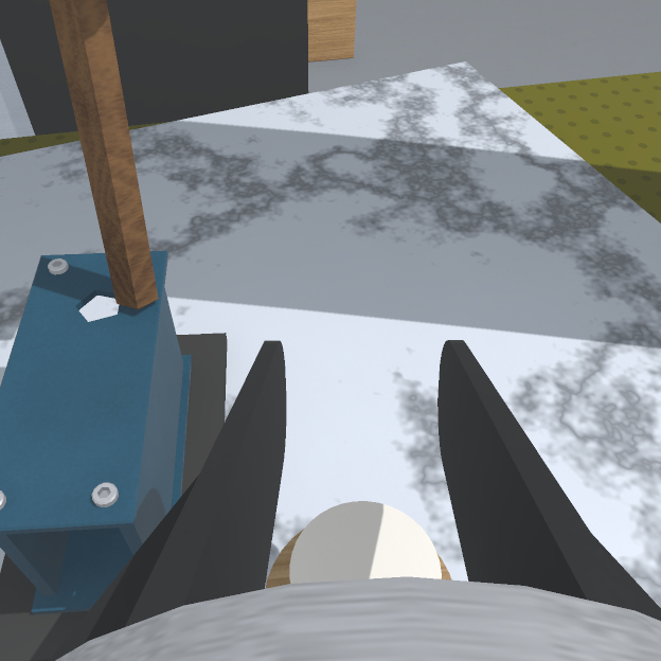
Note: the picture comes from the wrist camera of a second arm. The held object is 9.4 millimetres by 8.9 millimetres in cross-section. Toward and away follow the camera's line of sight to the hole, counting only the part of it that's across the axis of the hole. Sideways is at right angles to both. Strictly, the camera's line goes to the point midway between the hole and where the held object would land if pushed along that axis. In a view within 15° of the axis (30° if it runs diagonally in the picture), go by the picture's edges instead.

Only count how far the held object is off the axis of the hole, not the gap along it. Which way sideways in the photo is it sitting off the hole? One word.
right

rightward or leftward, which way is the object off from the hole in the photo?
rightward

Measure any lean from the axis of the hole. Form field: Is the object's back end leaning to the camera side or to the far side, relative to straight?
The back end leans 11° to the far side.

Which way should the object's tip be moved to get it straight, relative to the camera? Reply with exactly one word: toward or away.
away

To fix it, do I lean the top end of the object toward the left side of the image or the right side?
Left side

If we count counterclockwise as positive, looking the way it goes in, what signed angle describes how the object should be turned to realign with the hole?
-27°

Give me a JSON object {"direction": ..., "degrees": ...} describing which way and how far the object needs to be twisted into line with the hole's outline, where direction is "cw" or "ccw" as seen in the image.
{"direction": "cw", "degrees": 27}

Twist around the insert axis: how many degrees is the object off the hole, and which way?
27°, counterclockwise
